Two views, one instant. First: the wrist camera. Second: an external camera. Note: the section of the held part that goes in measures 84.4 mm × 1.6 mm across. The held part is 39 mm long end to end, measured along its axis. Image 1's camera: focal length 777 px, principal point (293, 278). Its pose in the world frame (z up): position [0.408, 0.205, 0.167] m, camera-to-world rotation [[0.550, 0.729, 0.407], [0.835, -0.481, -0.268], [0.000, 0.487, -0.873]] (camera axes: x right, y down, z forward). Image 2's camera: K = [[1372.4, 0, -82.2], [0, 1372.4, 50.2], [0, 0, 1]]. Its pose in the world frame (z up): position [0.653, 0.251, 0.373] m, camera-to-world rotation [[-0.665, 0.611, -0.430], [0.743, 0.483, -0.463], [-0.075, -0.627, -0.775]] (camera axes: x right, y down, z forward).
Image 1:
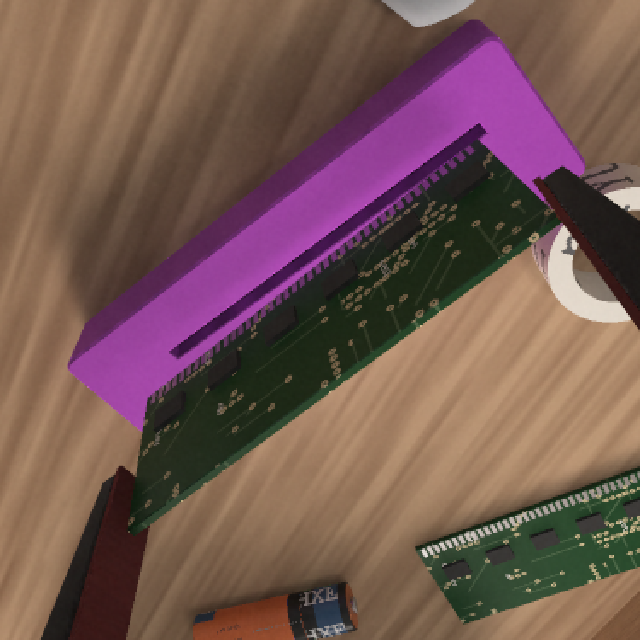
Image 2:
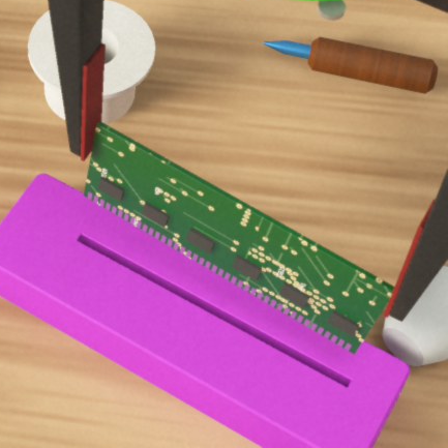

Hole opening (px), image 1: (316, 250)
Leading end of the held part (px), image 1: (304, 278)
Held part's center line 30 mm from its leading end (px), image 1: (321, 359)
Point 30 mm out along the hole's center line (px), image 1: (320, 325)
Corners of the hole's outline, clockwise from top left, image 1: (172, 349), (475, 125), (482, 135), (180, 356)
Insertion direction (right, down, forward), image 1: [0.00, -0.49, 0.87]
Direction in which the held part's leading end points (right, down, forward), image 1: [-0.08, -0.44, 0.89]
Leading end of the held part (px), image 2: (215, 270)
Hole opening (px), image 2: (208, 306)
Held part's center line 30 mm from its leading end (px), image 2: (234, 218)
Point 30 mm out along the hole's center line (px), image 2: (218, 252)
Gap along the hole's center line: 15 mm
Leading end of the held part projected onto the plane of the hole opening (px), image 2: (210, 297)
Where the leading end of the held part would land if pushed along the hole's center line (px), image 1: (303, 244)
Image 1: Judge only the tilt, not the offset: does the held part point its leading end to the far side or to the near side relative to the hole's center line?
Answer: Far side
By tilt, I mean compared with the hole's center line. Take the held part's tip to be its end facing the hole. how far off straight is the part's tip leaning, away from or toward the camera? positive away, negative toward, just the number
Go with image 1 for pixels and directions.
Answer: +3°
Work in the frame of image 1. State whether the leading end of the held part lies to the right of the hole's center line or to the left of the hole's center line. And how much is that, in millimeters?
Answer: Left, 3 mm
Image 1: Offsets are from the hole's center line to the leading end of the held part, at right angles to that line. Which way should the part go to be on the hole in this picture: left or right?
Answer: right
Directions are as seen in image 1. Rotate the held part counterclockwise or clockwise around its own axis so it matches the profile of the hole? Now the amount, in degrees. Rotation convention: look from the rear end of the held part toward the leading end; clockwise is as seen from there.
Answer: 0°
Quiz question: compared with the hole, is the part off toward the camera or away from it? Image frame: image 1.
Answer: Toward it
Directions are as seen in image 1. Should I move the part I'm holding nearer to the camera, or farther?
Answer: I should move it farther.
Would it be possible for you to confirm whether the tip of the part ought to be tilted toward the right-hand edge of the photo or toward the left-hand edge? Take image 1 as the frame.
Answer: It ought to be tilted toward the right-hand edge.
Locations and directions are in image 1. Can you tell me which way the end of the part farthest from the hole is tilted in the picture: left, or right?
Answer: Right
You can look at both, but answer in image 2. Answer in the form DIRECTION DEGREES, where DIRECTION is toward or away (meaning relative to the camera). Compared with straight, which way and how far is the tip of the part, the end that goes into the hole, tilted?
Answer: away 2
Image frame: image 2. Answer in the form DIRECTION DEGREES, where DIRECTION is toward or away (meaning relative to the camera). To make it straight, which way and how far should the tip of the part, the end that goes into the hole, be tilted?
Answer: toward 2
